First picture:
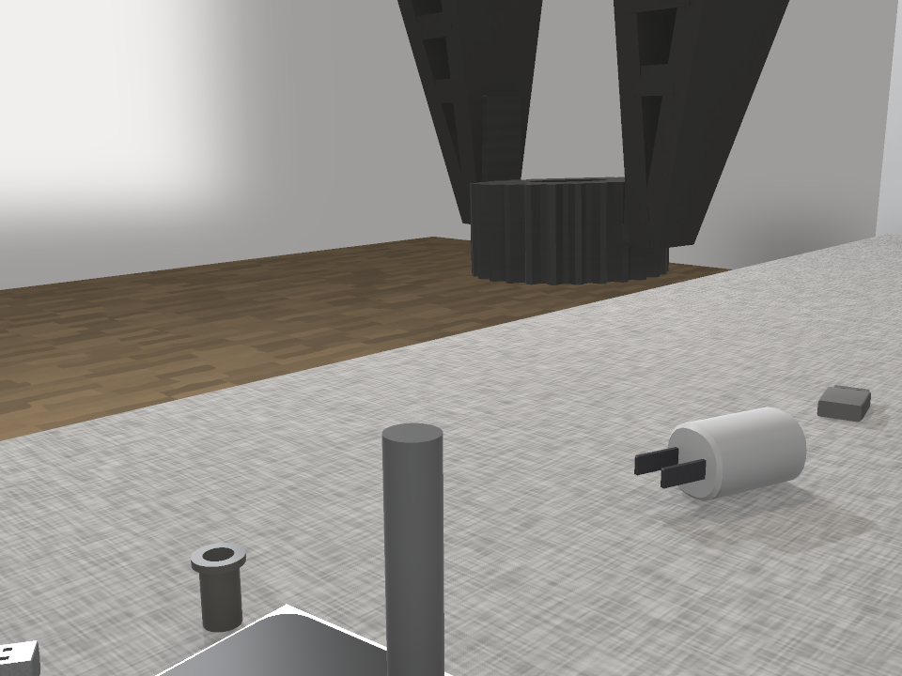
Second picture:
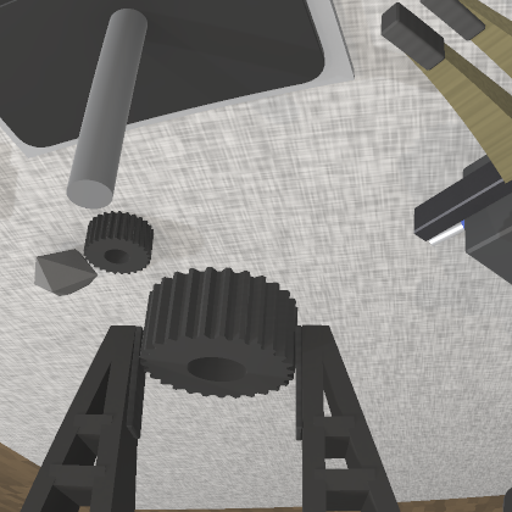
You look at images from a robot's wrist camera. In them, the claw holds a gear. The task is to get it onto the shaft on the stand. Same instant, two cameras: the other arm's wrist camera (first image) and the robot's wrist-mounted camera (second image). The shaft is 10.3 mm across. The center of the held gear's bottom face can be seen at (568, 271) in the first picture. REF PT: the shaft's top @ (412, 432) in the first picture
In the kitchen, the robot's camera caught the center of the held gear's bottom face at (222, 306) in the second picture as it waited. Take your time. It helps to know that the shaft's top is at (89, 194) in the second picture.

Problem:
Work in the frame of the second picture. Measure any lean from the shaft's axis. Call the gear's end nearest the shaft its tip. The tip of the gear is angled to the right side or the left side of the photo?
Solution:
It is angled to the right side.
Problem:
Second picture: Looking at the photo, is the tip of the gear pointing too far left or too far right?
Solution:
It's pointing too far right.
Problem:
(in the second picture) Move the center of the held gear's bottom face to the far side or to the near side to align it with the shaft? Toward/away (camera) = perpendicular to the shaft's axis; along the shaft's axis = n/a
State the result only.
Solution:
Far side
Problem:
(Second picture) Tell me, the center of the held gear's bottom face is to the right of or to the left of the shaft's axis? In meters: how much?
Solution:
0.0287 m right
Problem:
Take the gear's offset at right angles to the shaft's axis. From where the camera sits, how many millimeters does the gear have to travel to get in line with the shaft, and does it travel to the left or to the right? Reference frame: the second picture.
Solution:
28.7 mm, to the left
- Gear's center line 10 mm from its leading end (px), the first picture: (568, 198)
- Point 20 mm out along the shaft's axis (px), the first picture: (410, 316)
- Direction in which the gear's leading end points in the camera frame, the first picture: [0.03, 0.98, 0.19]
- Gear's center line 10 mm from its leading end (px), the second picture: (218, 356)
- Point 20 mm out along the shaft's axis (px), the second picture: (74, 274)
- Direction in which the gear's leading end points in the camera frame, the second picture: [0.04, -0.90, 0.43]
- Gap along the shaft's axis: 0.0306 m
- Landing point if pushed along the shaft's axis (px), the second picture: (230, 174)
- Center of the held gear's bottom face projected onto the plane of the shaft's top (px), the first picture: (563, 479)
